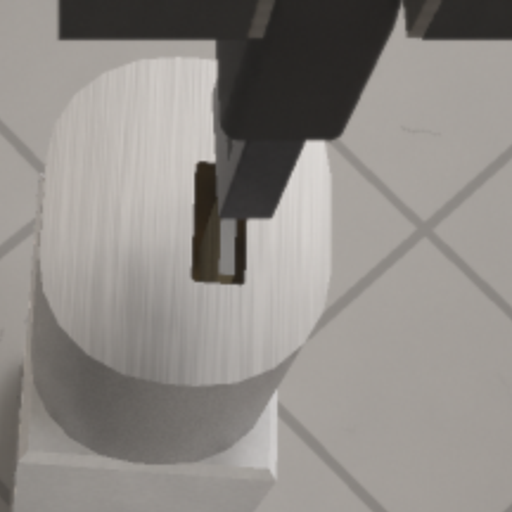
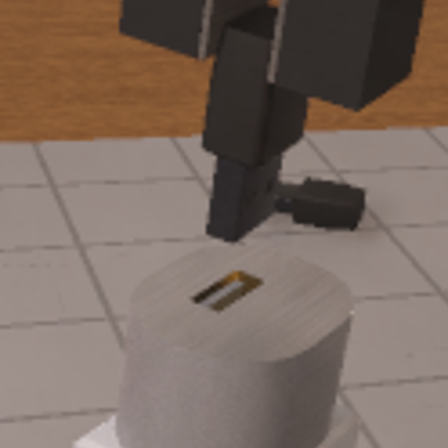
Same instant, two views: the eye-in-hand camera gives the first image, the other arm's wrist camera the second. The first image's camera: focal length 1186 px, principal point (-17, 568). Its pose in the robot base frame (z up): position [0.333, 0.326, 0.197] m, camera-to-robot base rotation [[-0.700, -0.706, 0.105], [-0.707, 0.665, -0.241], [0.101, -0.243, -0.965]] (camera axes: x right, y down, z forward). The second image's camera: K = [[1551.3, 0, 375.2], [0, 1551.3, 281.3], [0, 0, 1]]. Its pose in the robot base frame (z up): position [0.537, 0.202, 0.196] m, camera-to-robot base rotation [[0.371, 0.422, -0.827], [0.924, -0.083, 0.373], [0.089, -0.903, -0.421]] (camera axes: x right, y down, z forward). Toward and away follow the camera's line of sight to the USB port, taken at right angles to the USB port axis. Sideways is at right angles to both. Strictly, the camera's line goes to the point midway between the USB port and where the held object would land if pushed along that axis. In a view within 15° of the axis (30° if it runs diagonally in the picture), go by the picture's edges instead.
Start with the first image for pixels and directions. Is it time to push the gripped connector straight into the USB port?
Not yet. Turn the gripped connector 4° clockwise, as seen from its back end. Then slide it straight in.
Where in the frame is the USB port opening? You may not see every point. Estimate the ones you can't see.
(220, 222)
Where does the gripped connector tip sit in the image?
(241, 156)
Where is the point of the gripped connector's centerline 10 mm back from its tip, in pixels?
(269, 77)
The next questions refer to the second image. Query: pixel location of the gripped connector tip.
(239, 225)
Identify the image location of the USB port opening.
(228, 290)
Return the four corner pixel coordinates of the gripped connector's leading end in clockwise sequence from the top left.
(204, 235), (245, 205), (274, 216), (233, 245)
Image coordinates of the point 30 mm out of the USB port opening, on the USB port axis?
(259, 90)
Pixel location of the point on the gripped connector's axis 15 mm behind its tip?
(255, 124)
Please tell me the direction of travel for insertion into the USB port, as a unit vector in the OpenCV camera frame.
[-0.18, 0.87, 0.46]
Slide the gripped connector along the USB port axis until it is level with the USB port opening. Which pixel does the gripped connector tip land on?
(229, 290)
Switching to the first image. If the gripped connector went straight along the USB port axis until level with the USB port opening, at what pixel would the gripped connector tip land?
(217, 222)
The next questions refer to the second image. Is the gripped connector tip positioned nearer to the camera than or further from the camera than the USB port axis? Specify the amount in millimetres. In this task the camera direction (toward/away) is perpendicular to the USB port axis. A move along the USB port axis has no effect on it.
0.1 mm nearer
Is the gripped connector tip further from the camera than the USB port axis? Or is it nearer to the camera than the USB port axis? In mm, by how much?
0.1 mm nearer
